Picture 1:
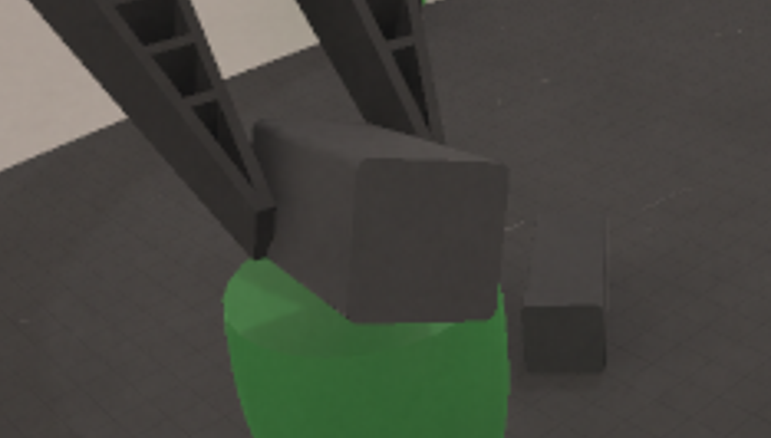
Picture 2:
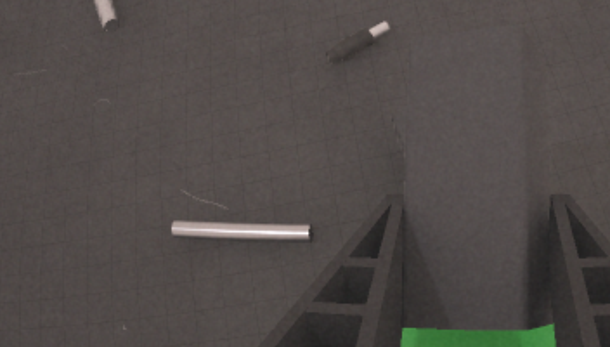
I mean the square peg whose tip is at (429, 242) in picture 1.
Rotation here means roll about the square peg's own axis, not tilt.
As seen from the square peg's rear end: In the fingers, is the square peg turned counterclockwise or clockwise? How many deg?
counterclockwise, 18.0 deg
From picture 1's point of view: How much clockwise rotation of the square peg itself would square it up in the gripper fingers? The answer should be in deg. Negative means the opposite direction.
-18.0
